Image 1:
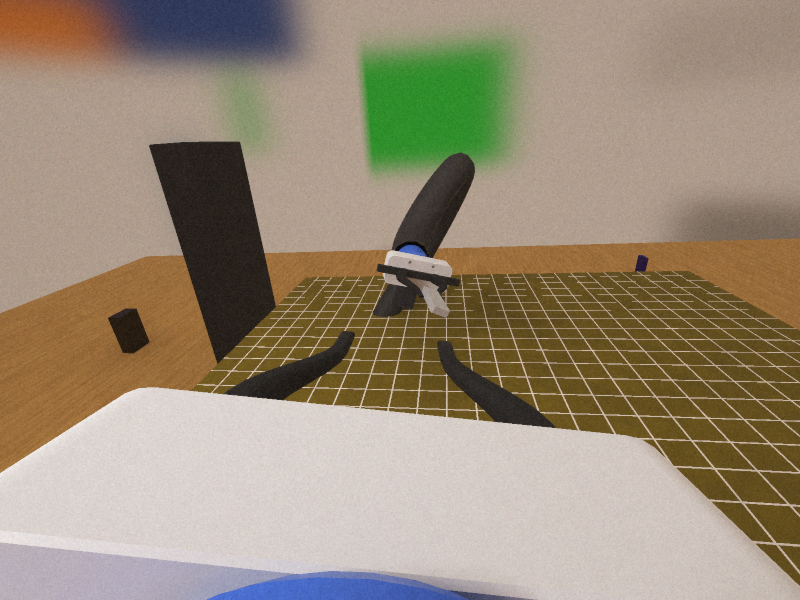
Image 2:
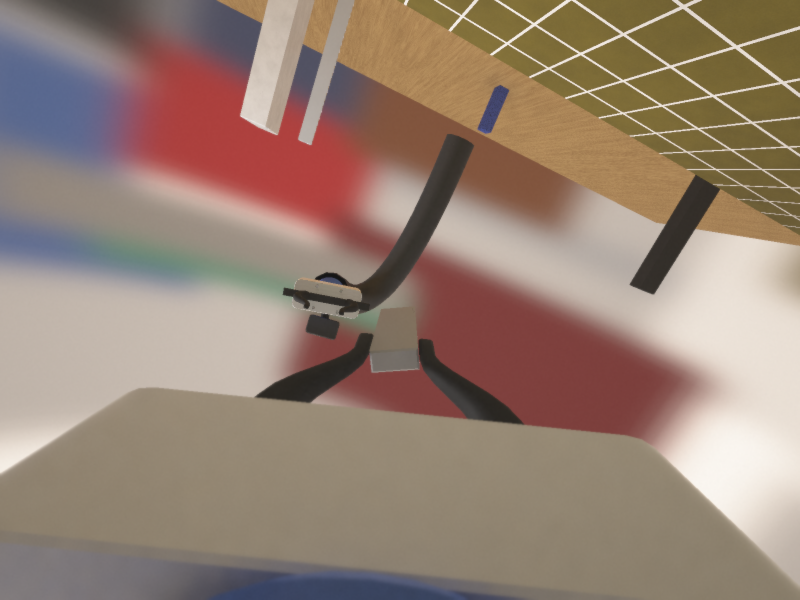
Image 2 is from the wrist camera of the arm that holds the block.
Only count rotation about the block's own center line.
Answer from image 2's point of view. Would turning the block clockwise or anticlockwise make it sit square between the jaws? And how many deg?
Clockwise, 10°
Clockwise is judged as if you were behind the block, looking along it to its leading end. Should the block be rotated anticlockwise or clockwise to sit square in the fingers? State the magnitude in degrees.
Clockwise, 10°
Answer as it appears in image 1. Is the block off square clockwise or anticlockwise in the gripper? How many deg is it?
Clockwise, 10°
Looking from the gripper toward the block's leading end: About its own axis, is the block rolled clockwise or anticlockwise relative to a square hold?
Anticlockwise
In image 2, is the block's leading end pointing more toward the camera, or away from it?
Away
